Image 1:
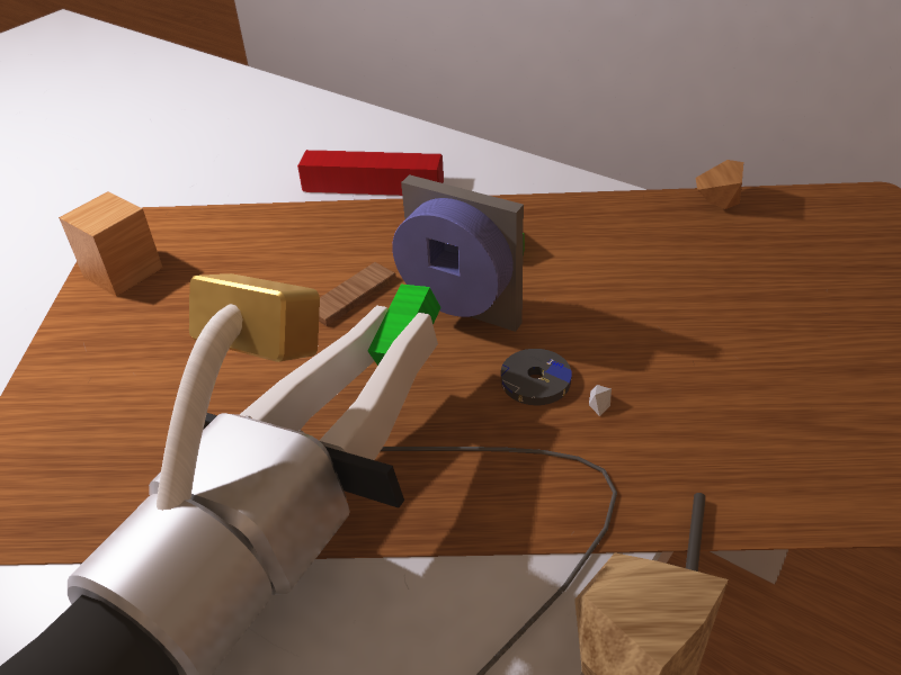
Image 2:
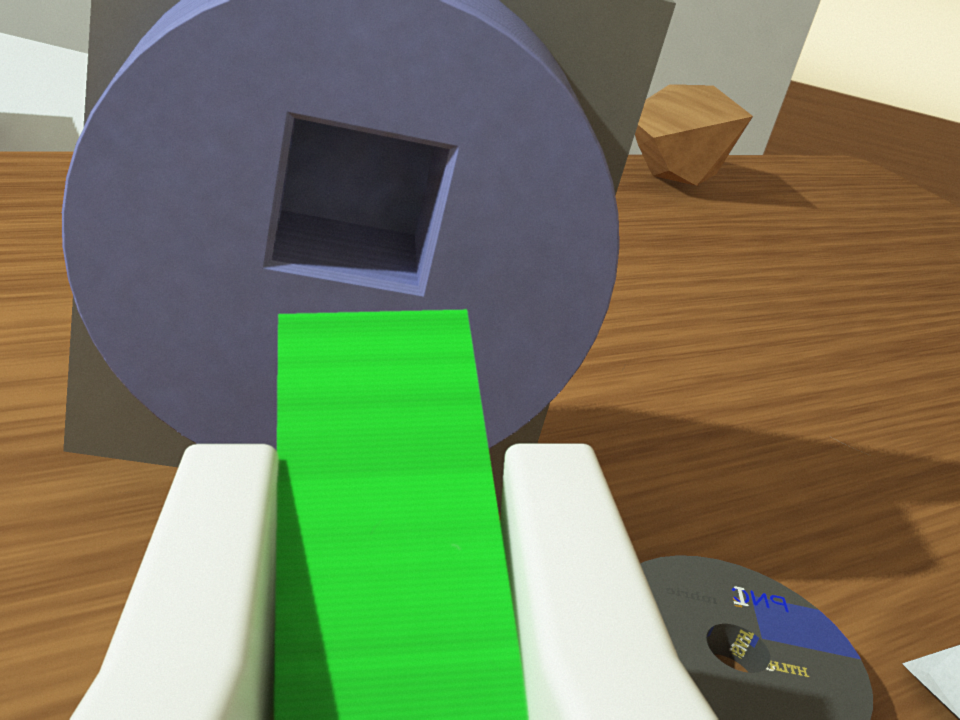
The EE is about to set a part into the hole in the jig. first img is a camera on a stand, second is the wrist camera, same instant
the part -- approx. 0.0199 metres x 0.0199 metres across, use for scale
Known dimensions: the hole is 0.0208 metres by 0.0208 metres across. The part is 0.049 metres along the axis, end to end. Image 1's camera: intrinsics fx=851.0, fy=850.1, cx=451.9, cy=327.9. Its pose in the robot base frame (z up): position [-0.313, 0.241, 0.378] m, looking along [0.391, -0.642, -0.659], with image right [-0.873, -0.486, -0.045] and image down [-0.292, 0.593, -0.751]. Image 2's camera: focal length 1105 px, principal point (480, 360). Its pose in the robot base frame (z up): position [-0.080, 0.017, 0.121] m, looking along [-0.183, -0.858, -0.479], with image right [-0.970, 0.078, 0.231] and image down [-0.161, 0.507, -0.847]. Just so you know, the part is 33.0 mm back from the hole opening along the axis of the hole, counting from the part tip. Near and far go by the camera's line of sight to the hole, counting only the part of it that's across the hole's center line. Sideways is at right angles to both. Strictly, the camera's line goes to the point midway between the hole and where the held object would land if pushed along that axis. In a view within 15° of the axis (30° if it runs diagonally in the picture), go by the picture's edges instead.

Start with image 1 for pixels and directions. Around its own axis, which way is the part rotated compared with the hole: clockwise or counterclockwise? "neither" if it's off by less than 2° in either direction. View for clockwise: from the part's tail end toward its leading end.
Counterclockwise
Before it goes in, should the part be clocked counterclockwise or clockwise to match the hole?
clockwise
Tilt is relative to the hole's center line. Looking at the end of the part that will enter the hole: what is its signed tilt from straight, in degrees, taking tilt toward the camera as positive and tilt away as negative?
10°
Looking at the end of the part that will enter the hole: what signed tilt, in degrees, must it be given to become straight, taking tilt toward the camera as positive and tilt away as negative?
-10°
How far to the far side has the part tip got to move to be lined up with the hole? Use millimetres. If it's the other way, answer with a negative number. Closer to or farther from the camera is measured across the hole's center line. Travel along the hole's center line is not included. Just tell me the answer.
-2.9
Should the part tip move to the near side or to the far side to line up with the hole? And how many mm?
2.9 mm to the near side
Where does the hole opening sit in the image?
(443, 257)
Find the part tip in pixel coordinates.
(421, 295)
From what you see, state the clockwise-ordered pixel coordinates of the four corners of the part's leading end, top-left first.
(400, 284), (429, 287), (441, 307), (412, 304)
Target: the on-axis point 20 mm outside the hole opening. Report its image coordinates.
(426, 274)
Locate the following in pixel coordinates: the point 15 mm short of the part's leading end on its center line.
(411, 315)
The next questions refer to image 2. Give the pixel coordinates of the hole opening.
(358, 208)
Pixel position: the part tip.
(372, 374)
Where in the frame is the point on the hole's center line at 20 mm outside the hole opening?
(356, 273)
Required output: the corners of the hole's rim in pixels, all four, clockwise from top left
(293, 120), (450, 151), (418, 289), (270, 263)
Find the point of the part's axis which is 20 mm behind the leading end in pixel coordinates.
(382, 522)
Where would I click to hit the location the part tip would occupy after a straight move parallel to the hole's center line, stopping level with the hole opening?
(374, 251)
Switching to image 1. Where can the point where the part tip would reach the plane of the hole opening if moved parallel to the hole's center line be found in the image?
(448, 265)
